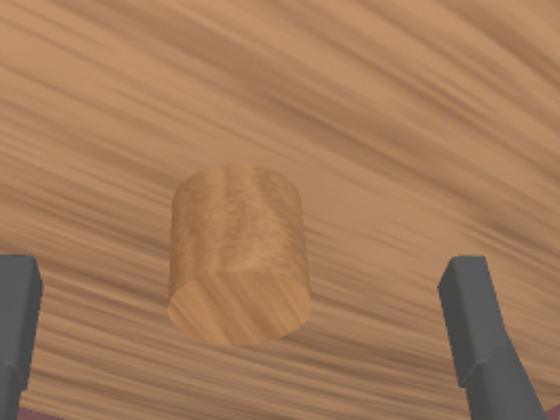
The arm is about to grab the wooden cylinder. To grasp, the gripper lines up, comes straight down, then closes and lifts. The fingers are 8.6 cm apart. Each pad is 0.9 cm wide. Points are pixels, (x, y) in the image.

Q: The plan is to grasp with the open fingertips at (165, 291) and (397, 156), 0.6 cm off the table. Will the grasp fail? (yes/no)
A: no
